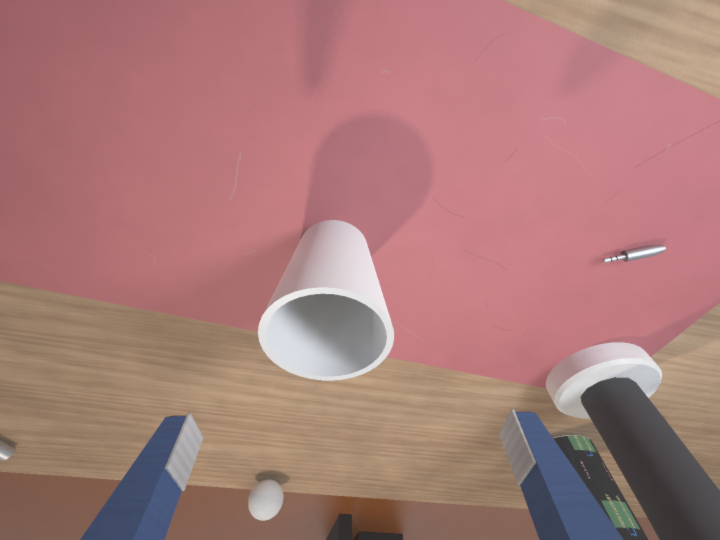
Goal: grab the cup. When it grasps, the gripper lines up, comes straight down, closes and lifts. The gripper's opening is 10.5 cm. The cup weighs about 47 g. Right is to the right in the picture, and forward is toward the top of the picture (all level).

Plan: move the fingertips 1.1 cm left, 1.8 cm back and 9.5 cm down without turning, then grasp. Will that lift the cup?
Yes
